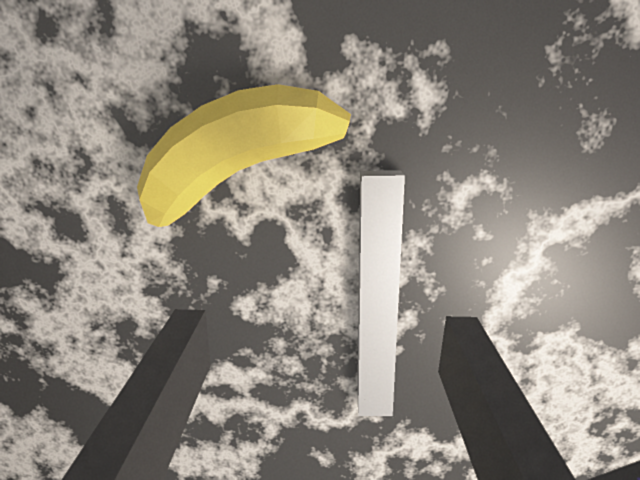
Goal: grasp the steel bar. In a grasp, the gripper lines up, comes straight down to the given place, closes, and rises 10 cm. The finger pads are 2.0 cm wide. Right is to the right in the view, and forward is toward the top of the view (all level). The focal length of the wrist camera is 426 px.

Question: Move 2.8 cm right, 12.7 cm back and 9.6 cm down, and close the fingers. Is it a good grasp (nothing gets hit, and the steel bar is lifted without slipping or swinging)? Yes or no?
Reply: No

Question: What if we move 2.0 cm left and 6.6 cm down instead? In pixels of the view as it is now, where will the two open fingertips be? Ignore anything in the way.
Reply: (202, 253) and (360, 257)

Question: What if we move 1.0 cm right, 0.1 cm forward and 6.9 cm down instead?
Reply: (271, 248) and (427, 252)

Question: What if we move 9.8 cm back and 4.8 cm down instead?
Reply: (252, 448) and (397, 453)

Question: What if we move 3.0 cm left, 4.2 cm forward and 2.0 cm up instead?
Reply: (41, 229) and (352, 236)
